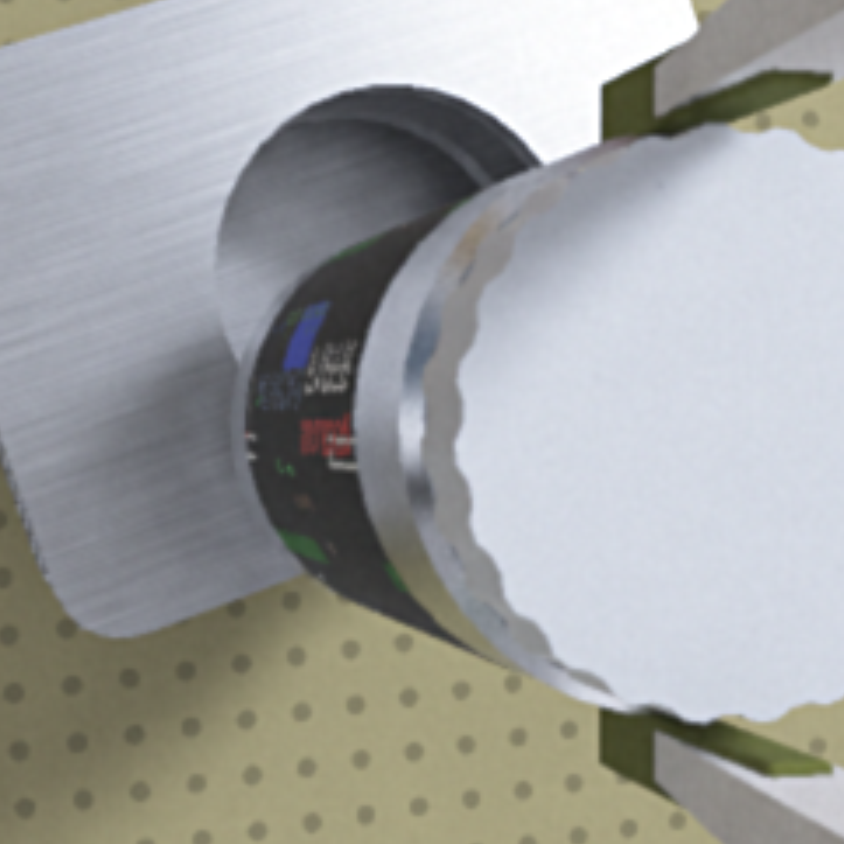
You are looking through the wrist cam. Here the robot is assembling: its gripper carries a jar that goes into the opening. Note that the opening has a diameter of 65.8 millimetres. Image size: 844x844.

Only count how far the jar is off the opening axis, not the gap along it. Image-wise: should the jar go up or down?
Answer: Up
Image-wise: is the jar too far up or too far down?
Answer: Too far down
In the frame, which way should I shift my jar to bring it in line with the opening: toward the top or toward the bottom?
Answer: top
